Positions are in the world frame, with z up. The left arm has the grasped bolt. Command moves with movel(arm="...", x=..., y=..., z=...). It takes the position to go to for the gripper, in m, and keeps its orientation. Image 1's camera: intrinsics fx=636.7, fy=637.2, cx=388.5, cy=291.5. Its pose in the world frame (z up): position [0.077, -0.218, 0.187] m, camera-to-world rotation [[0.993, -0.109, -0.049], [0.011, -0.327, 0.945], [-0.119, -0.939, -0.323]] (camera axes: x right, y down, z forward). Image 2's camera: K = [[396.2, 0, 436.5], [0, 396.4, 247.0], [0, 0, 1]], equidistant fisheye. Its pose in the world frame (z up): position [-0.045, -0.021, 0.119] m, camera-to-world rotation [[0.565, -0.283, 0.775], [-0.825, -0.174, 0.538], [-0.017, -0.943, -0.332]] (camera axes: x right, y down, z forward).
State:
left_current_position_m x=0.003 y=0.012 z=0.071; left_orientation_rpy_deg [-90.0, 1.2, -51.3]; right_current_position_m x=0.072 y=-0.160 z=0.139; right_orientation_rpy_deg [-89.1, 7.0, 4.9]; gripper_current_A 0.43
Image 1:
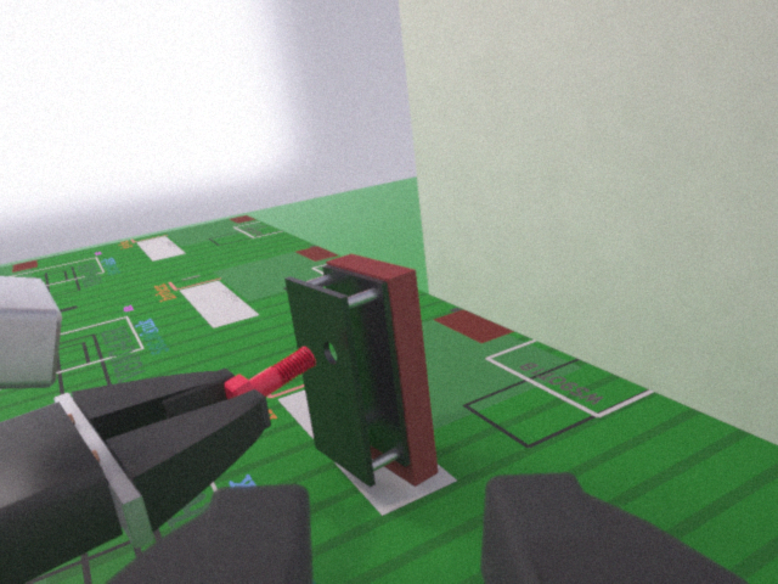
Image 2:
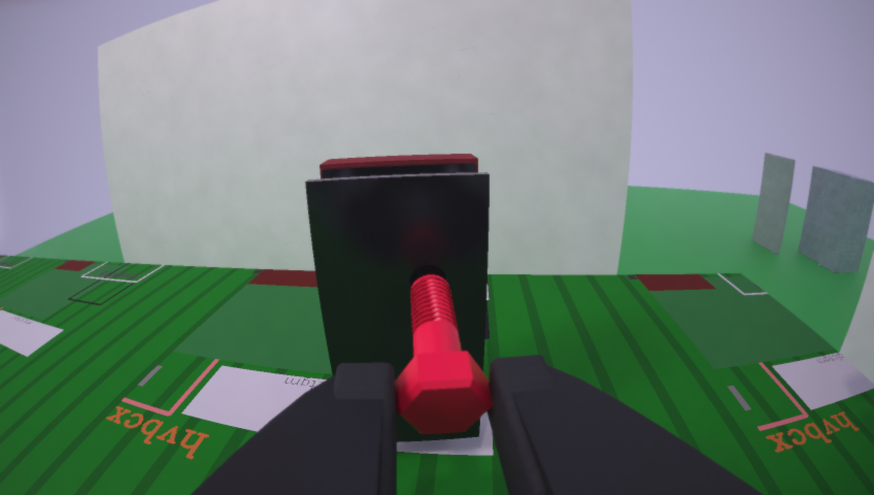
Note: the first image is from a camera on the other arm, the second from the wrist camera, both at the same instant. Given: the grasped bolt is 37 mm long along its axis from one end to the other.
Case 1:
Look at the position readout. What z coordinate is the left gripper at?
0.071 m
